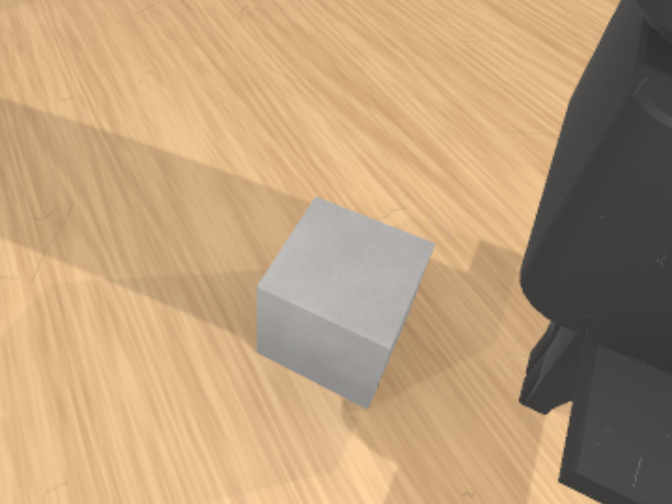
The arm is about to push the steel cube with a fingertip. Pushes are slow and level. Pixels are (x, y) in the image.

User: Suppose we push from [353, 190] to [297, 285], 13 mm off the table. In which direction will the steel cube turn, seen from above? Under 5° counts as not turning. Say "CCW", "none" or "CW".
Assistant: CCW
